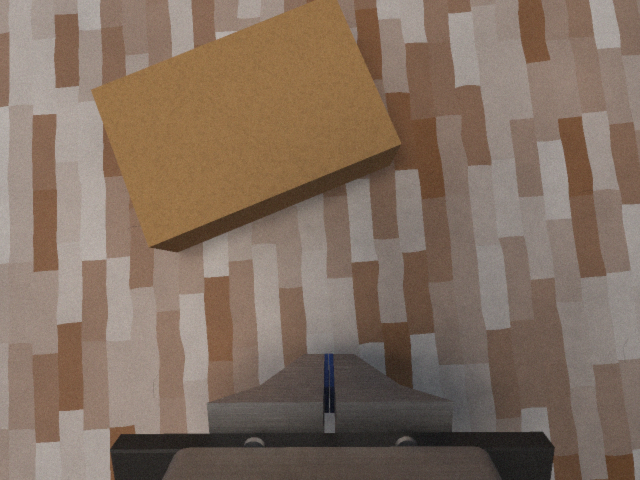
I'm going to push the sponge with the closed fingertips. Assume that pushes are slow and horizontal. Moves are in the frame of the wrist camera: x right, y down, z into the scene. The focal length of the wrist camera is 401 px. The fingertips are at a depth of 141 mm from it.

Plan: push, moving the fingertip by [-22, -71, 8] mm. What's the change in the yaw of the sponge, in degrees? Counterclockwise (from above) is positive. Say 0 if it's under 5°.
0
